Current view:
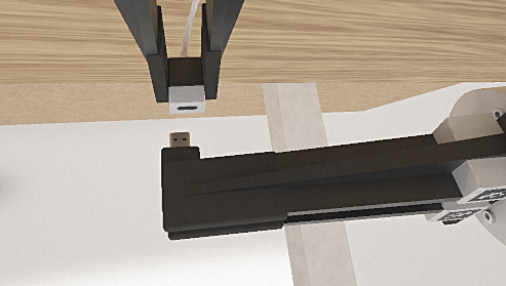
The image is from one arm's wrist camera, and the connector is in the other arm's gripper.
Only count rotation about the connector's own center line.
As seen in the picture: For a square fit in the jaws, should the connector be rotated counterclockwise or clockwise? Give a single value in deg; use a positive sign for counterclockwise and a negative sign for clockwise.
7
